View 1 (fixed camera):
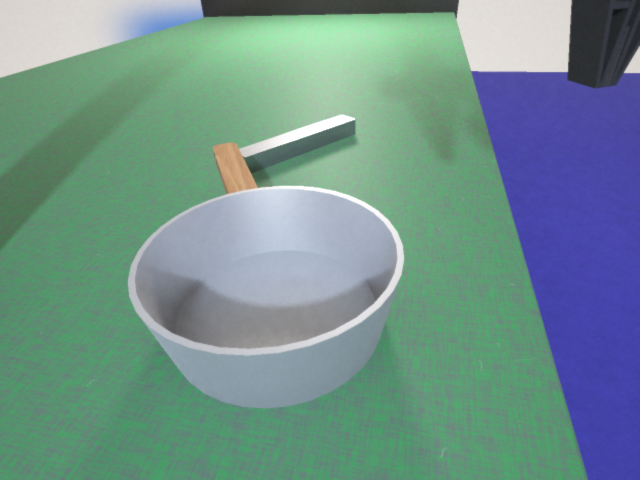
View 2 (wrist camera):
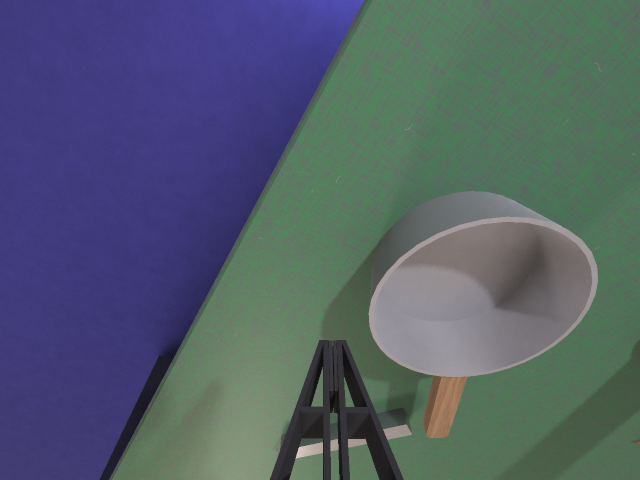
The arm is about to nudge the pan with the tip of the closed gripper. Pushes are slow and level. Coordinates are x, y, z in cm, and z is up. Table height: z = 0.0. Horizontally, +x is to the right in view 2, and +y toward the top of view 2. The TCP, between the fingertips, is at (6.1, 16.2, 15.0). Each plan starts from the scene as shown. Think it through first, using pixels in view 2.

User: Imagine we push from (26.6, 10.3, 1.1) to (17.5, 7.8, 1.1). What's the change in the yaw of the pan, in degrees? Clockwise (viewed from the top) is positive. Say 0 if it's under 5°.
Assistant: Center of mass: (459, 286)
Path: (594, 251) to (466, 276)
Looking along the push, its line passes 0.1 cm right of the center of mass.
That leaves almost no lever to turn it.
Answer: 0

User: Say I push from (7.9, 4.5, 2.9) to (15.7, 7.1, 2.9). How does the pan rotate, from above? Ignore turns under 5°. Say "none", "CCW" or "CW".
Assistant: Center of mass: (459, 286)
Path: (348, 320) to (450, 298)
The line of the push goes through the center of mass.
That leaves almost no lever to turn it.
Answer: none

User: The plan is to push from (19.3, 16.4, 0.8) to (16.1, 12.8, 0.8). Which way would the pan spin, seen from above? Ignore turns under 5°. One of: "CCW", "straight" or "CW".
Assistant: Center of mass: (459, 286)
Path: (523, 174) to (462, 221)
Looking along the push, its line passes 4.0 cm right of the center of mass.
Pushing on the right turns it counterclockwise.
Answer: CCW
